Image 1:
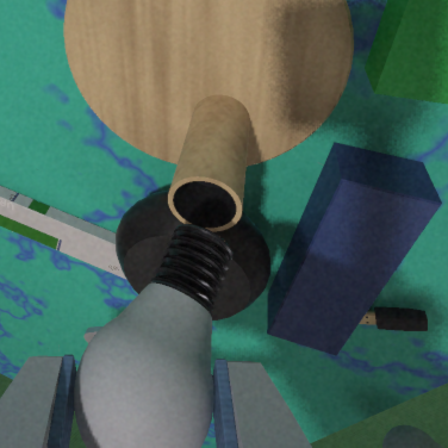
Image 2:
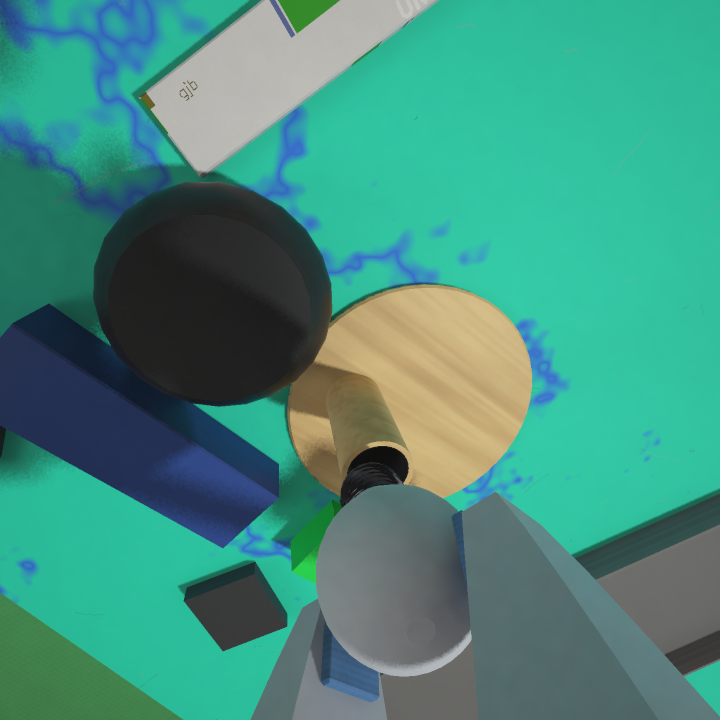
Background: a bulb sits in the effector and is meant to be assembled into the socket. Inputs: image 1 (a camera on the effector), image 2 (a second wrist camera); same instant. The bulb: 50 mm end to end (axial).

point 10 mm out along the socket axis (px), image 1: (198, 233)
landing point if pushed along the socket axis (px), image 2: (365, 470)
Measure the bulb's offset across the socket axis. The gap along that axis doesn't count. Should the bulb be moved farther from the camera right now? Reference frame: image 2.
Yes
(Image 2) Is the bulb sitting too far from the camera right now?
No
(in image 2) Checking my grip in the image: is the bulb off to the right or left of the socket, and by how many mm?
Left, 3.4 mm
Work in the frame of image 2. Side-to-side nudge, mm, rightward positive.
3.4 mm
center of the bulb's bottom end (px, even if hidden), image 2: (371, 492)
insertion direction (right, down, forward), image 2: [-0.17, -0.39, 0.90]
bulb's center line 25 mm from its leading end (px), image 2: (388, 540)
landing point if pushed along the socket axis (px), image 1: (208, 215)
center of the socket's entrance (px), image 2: (378, 472)
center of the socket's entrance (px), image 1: (204, 205)
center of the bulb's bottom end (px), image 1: (203, 241)
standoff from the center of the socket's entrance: 9.2 mm
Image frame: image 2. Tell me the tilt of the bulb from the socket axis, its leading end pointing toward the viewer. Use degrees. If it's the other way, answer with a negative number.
-19
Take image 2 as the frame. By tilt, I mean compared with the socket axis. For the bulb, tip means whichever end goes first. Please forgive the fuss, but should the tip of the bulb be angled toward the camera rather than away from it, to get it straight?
Yes
